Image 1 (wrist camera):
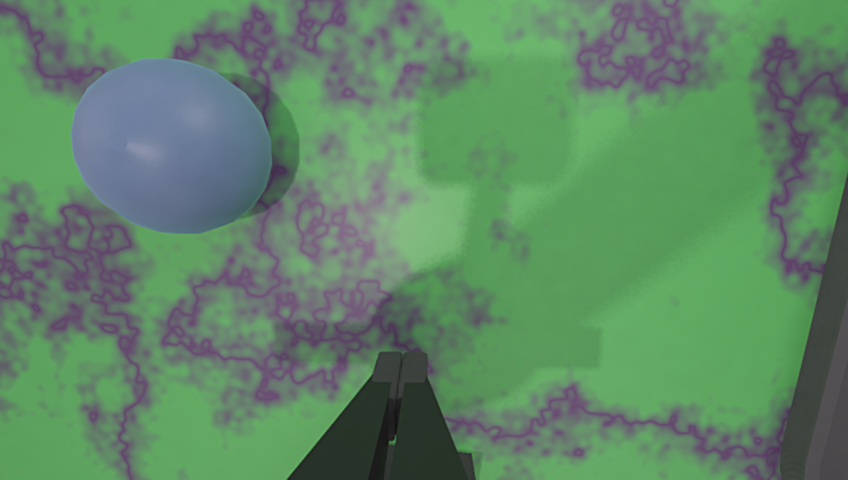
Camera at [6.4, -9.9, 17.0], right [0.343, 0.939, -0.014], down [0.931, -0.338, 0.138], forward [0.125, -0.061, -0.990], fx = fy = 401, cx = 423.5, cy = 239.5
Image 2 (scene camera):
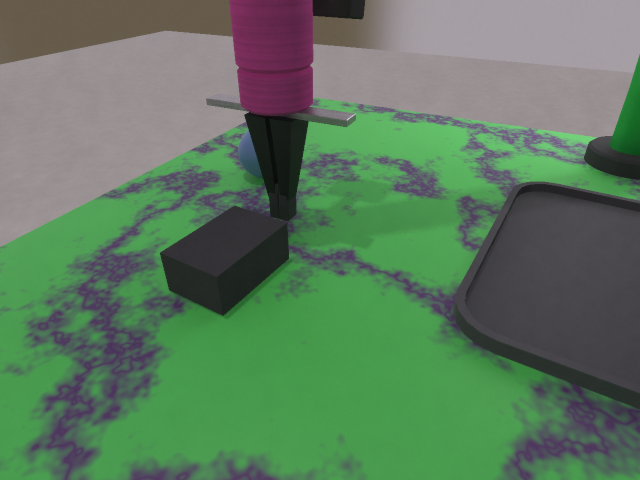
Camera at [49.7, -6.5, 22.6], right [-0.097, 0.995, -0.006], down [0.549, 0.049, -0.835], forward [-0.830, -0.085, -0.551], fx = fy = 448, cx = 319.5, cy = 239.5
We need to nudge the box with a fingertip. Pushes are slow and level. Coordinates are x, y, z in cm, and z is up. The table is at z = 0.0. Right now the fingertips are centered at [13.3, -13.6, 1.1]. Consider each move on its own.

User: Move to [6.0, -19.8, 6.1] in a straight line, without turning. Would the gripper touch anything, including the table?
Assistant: No

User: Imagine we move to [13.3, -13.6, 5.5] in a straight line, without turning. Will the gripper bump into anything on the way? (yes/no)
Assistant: no

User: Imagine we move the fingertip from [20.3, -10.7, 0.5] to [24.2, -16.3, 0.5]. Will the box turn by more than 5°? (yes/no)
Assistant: yes
